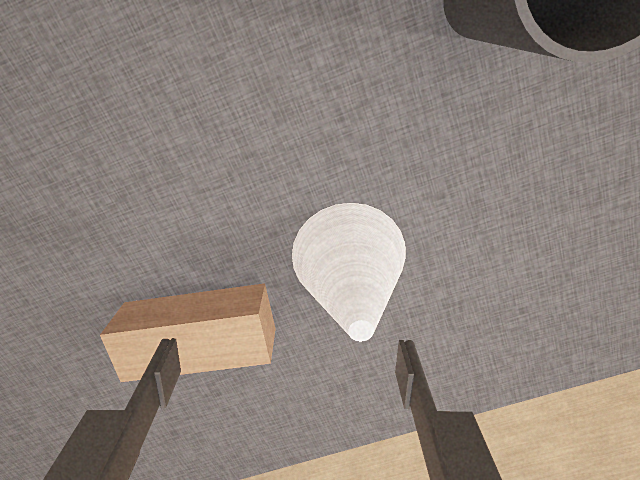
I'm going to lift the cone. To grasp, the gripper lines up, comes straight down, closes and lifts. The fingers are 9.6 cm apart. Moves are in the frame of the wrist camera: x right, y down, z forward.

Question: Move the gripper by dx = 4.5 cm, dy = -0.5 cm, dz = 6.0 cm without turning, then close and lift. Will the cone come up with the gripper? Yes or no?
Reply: Yes

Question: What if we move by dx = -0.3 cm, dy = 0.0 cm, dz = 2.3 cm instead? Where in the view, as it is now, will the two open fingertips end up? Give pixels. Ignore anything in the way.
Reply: (188, 342) and (382, 343)

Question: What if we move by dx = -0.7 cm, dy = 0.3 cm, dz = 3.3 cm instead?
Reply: (186, 344) and (372, 345)

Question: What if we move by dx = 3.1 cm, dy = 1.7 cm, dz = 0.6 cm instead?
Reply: (250, 388) and (461, 389)

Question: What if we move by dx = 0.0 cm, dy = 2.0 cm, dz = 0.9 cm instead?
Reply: (185, 392) and (393, 393)

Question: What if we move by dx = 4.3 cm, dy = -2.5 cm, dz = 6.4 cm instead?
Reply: (288, 282) and (449, 284)

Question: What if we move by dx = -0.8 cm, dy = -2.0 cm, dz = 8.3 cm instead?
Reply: (209, 288) and (360, 289)

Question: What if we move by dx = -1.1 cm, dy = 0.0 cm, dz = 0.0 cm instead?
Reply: (154, 354) and (372, 355)
